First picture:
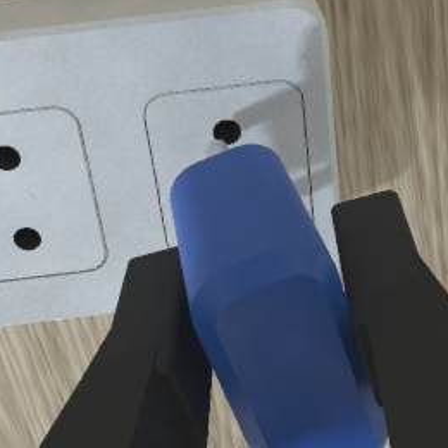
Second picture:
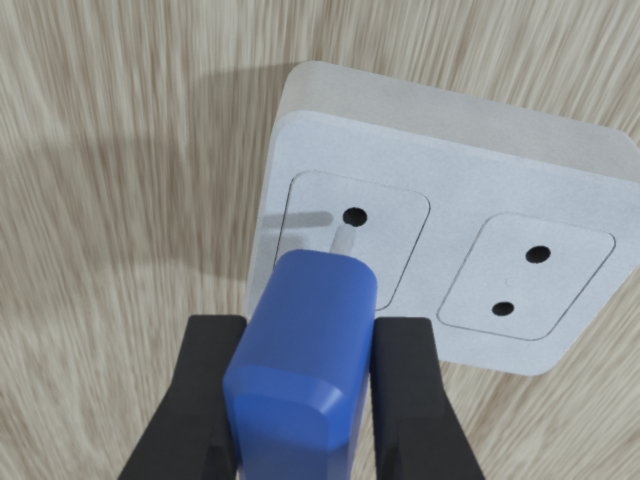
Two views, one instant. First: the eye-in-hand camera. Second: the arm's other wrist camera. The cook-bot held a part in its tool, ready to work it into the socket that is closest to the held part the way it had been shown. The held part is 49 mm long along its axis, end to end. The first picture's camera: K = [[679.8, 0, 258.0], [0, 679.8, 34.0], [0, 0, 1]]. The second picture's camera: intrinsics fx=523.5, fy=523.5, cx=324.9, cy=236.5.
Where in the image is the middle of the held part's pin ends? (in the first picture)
(231, 188)
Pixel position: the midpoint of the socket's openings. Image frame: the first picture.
(232, 174)
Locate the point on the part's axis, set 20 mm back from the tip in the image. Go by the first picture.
(253, 252)
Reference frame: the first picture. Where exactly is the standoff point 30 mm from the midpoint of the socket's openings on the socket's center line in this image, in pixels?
(235, 274)
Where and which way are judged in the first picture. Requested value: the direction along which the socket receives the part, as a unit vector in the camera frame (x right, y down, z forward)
[-0.05, -0.34, 0.94]
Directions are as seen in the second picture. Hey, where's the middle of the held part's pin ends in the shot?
(345, 264)
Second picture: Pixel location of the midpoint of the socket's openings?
(345, 248)
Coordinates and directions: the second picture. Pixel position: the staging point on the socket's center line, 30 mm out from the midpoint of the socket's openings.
(340, 352)
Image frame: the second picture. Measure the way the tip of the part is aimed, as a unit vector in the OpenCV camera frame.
[0.22, -0.60, 0.77]
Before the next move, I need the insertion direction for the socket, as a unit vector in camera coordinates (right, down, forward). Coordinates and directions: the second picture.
[0.06, -0.64, 0.77]
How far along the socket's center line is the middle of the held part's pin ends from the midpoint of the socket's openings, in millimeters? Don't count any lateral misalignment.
5.3 mm
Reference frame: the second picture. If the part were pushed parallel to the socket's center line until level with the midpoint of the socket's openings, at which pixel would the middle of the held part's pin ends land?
(346, 248)
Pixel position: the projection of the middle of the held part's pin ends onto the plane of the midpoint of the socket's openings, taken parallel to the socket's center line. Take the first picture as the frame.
(231, 174)
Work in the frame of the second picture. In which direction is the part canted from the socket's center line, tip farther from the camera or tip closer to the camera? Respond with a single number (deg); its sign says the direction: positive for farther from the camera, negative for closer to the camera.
2
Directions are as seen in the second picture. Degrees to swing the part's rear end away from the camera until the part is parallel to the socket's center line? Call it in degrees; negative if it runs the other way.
2
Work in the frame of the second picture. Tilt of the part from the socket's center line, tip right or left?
right
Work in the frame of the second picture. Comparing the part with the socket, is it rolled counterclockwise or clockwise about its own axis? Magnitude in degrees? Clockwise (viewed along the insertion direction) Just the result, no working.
12° counterclockwise
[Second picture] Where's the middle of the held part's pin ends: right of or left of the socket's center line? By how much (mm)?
0.3 mm right
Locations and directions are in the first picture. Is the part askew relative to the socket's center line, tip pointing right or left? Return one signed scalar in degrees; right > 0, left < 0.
-10
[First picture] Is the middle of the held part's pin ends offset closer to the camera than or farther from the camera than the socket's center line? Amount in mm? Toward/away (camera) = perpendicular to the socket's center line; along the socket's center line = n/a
0.0 mm
